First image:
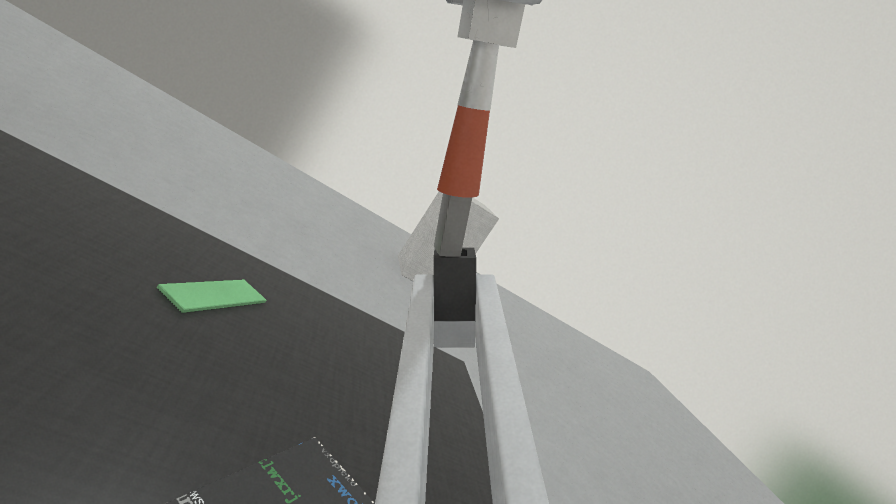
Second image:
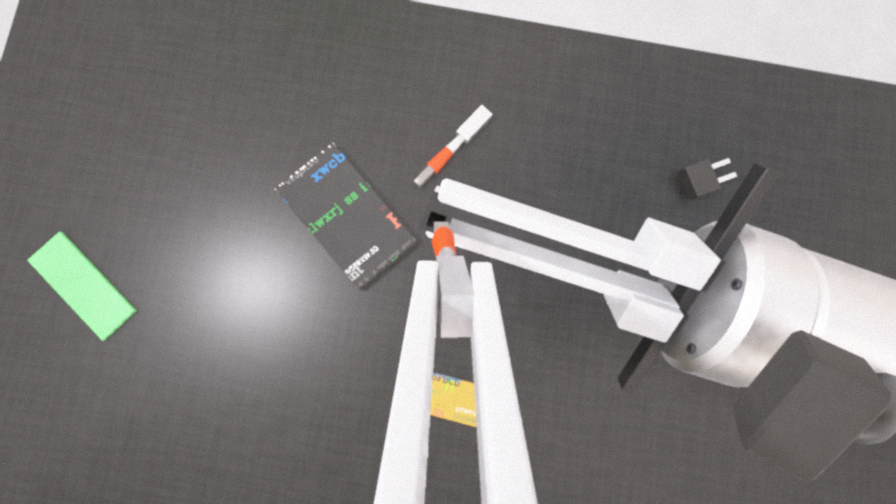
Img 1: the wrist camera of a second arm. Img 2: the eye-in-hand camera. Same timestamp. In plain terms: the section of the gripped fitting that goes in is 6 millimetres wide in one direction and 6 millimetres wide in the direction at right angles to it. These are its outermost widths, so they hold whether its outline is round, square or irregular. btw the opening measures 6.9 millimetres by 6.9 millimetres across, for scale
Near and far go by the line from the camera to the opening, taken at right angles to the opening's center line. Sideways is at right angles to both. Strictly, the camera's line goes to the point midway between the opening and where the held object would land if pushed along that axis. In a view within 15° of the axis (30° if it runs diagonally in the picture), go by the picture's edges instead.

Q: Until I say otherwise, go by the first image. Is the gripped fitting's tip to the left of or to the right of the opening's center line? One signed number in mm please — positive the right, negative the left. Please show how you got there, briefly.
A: Tip at [446, 251], opening at [454, 252]
Gap along the axis ≈ 1.0 mm
Pushed straight in, it lands at [446, 255]
Its miss has a component of 7.8 px to the left
Scale that way ≈ 3.71 px/mm
Offset = 7.8 / 3.71 = 2.1 mm
Final answer: -2.1

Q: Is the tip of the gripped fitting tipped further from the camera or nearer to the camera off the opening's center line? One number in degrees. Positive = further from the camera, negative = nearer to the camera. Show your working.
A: If it were straight, the gripped fitting would be seen about 75° from end-on
It's seen about 67° from end-on
Its tail end leans 75 - 67 = 8° nearer to the camera, so its tip points further from the camera
Final answer: +8

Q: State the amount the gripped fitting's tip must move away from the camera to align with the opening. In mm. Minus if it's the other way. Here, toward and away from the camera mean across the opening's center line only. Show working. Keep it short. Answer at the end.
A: The first image: tip at [446, 251], opening at [454, 252]
The second image: tip at [441, 229], opening at [436, 221]
Let g be the gap along the axis, d the offset away from the first image's camera, and s the offset to the right in the first image
s ≈ -2.1 mm
In the first image it looks 0.2 mm out along the axis: 0.97 g + 0.26 d = 0.2
In the second image it looks 3.1 mm across the axis (right is positive): -1.0 d - 0.07 s = 3.1
Solving: g = 1.0 mm, d = -3.0 mm
Final answer: +3.0

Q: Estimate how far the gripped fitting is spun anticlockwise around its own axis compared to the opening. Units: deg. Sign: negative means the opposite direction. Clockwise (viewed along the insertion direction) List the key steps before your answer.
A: Across its tip, its midline runs from [436, 251] to [457, 252]
Matched to the opening, that would run from [435, 249] to [457, 253]
So it's rolled about 17° anticlockwise
Final answer: +17

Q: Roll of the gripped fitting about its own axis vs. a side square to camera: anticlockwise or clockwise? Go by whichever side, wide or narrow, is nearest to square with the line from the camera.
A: Anticlockwise

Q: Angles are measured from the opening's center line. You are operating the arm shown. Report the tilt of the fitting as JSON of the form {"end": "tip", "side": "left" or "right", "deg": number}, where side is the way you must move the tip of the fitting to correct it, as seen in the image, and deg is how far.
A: {"end": "tip", "side": "right", "deg": 10}

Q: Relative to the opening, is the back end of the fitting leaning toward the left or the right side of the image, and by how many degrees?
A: Toward the right side, 10 degrees
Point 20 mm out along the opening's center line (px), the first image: [454, 178]
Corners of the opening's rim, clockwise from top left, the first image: [442, 249], [466, 249], [467, 255], [441, 255]
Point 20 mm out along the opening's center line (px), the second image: [427, 240]
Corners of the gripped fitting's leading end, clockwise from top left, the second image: [433, 221], [448, 221], [448, 236], [433, 236]
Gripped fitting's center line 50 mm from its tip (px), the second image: [449, 271]
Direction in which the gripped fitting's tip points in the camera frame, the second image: [-0.06, -0.31, 0.95]
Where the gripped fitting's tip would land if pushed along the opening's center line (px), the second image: [441, 228]
